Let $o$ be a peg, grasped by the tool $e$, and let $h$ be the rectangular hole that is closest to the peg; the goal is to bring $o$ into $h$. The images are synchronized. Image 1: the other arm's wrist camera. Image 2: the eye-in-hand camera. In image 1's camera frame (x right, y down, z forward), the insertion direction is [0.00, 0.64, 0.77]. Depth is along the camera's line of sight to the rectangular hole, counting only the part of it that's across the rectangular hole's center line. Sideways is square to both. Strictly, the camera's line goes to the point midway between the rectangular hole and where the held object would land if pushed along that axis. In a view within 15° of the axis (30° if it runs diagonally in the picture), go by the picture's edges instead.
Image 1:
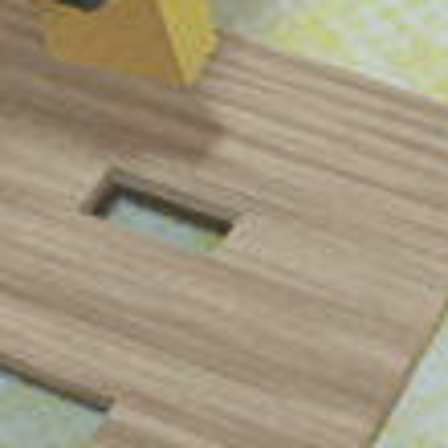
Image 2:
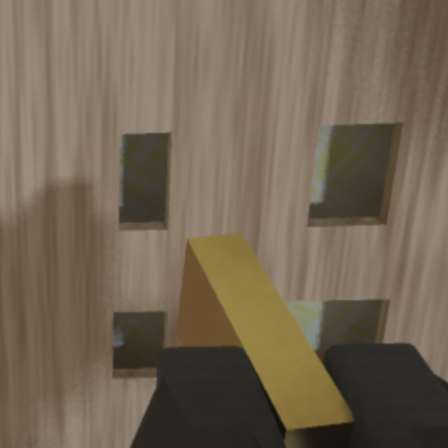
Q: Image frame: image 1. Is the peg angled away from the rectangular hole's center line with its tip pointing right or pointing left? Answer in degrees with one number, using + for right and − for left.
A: 11
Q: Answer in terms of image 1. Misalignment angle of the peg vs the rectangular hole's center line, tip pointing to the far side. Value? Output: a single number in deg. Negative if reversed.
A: 2
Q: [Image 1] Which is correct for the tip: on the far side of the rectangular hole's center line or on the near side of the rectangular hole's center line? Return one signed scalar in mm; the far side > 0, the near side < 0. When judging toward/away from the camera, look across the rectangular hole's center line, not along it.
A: -3
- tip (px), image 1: (134, 49)
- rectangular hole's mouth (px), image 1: (159, 211)
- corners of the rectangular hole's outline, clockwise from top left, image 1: (111, 166), (242, 212), (210, 258), (77, 209)
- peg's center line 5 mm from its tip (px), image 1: (122, 17)
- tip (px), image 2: (207, 284)
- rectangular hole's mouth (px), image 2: (144, 183)
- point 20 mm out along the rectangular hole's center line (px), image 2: (167, 249)
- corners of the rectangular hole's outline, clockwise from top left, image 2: (120, 134), (172, 132), (167, 229), (118, 231)
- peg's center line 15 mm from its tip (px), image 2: (253, 373)
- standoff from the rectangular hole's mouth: 29 mm
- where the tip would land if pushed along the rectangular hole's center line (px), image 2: (165, 179)
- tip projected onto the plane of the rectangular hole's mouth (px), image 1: (150, 231)
